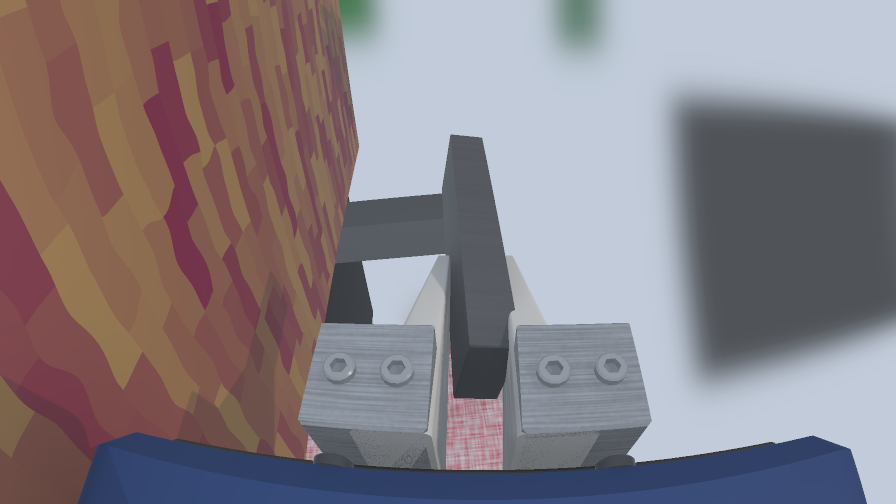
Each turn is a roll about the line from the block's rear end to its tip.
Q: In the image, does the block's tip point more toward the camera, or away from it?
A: Away
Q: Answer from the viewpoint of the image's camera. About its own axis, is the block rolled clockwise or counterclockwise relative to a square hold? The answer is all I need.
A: Clockwise
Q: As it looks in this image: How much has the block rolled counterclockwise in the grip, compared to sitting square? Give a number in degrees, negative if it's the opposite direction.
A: -10.1
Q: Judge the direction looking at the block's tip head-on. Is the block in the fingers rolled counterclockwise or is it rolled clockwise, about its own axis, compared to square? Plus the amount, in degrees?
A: Counterclockwise, 10.1°
